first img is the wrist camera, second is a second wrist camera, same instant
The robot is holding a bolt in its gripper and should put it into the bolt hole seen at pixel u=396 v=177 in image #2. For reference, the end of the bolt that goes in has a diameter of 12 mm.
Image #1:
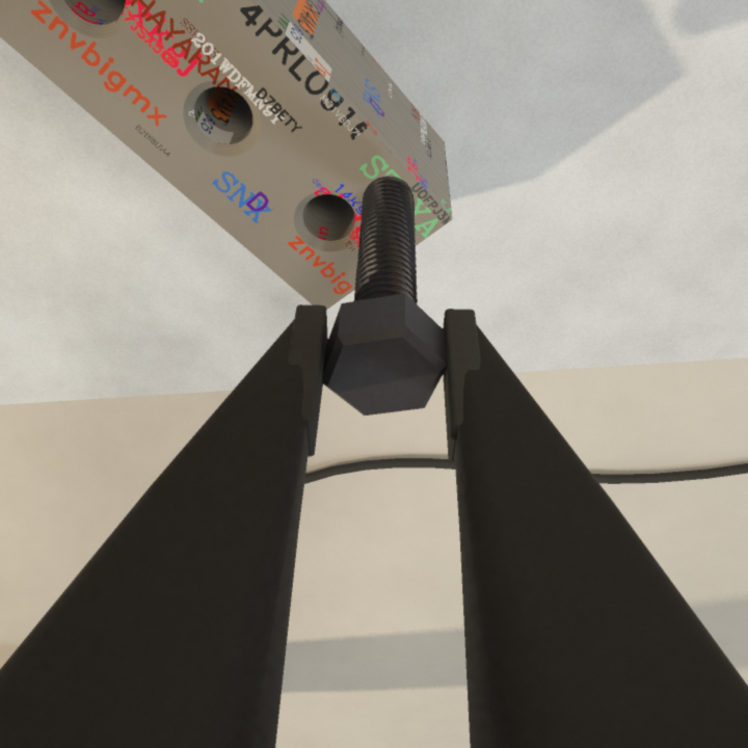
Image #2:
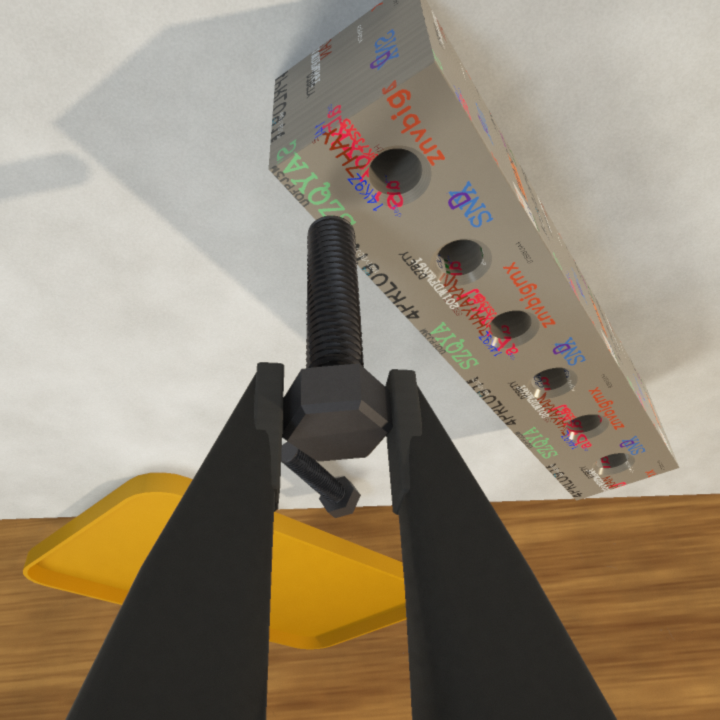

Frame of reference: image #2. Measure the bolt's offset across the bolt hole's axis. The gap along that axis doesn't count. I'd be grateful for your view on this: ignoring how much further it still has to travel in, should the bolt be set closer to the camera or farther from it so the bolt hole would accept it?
closer
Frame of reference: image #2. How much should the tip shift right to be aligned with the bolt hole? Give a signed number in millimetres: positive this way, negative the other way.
16.9
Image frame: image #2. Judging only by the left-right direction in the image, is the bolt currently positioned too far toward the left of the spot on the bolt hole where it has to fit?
Yes
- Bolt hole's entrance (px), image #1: [328, 222]
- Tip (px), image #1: [388, 199]
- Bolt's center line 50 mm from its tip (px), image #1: [384, 341]
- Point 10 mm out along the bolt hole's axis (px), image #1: [325, 244]
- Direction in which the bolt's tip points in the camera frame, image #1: [0.03, -0.68, 0.73]
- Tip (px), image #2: [331, 233]
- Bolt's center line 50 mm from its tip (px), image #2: [335, 396]
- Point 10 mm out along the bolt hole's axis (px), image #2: [399, 202]
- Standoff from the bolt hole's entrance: 8.9 mm
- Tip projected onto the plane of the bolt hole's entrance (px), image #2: [330, 211]
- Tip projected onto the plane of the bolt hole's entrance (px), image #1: [389, 180]
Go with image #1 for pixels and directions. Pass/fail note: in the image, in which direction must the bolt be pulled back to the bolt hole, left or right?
Left
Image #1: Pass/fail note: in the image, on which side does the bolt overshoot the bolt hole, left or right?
Right
